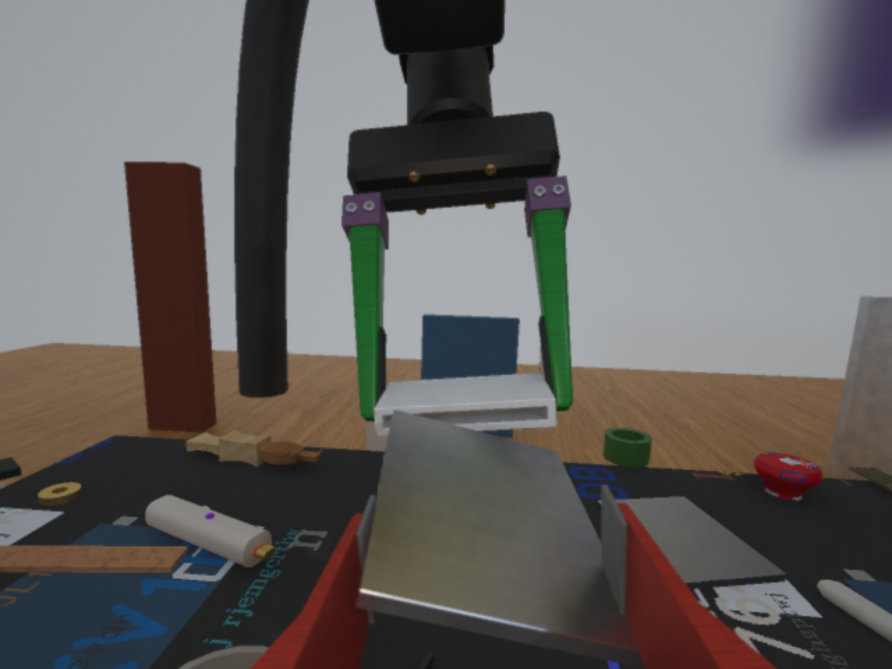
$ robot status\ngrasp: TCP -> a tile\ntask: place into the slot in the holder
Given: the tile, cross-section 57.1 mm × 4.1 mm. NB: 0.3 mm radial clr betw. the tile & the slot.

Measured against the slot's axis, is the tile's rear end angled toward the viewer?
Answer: No

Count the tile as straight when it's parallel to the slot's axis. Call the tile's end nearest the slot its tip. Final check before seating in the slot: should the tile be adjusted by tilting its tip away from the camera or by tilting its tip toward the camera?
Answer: It should be adjusted by tilting its tip 5° away from the camera.

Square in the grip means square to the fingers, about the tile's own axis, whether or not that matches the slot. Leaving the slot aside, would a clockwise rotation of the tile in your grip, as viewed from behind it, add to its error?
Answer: Yes

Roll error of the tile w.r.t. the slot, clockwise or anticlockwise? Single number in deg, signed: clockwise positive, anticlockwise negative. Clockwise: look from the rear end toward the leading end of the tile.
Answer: +21

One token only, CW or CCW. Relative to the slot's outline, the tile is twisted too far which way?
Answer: CW

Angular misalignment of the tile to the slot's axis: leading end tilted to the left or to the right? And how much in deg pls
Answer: 4° left

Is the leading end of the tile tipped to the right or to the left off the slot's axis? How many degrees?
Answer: 4° left

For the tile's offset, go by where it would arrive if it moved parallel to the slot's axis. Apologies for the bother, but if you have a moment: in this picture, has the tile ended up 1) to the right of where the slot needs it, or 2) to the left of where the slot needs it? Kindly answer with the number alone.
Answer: 1

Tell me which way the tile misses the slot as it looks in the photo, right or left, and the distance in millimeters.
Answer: Right, 4 millimeters

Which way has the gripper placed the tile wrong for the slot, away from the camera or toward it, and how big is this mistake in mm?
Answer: Away from the camera, 3 mm.

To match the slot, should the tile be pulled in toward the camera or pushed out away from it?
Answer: Pulled in
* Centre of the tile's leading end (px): [475, 435]
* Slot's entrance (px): [464, 418]
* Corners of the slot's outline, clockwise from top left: [382, 416], [547, 407], [548, 419], [383, 428]
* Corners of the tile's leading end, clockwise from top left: [394, 409], [556, 451], [552, 461], [390, 419]
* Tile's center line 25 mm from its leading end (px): [482, 477]
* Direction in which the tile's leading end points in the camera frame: [-0.02, -0.31, 0.95]
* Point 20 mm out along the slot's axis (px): [463, 440]
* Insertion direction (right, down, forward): [0.05, -0.22, 0.97]
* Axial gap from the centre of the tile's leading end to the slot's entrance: 0.008 m
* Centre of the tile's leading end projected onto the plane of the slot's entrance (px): [474, 427]
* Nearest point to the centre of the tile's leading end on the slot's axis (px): [464, 426]
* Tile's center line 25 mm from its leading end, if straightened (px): [475, 469]
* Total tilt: 7°
